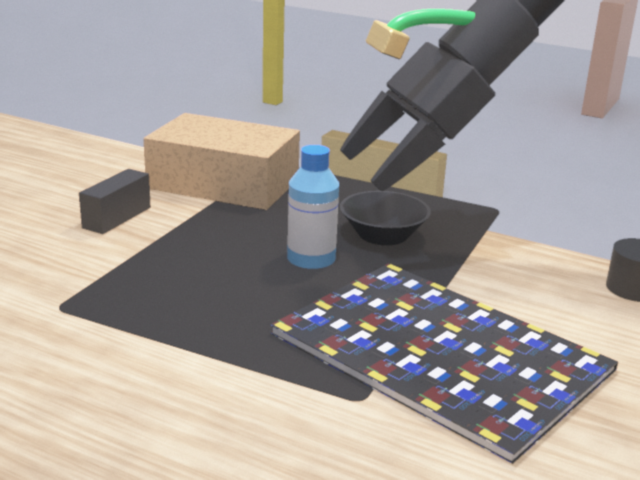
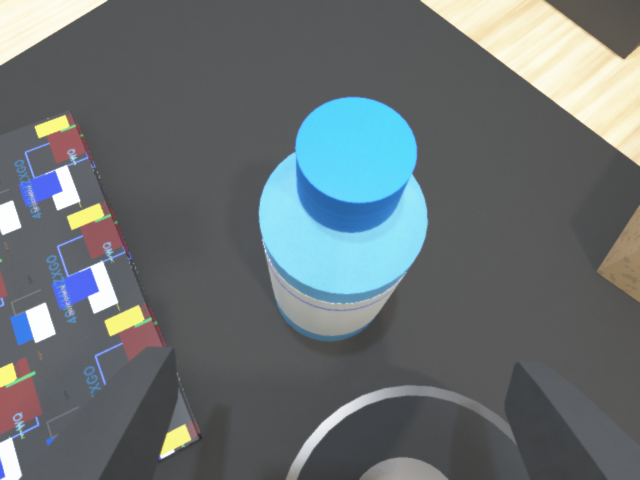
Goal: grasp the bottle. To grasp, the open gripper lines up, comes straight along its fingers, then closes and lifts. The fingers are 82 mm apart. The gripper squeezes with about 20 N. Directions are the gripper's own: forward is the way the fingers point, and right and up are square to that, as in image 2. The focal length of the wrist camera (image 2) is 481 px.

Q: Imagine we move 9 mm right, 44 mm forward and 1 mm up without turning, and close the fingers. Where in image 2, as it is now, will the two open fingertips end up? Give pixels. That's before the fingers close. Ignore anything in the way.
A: [241, 281] and [488, 291]

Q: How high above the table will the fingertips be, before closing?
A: 63 mm

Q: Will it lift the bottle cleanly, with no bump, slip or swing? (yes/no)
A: no
